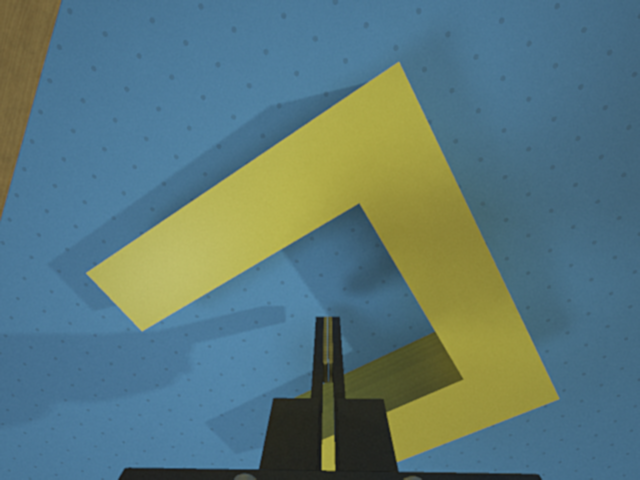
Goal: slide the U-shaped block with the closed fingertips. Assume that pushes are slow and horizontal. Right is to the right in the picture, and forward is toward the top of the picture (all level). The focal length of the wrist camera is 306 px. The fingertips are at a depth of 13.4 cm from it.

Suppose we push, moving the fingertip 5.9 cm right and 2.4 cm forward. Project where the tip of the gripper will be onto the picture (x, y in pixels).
(474, 278)

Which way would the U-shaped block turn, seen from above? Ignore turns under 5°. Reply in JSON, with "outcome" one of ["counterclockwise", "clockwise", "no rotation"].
{"outcome": "no rotation"}

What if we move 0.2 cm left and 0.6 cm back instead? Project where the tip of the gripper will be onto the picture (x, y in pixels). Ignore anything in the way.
(323, 336)
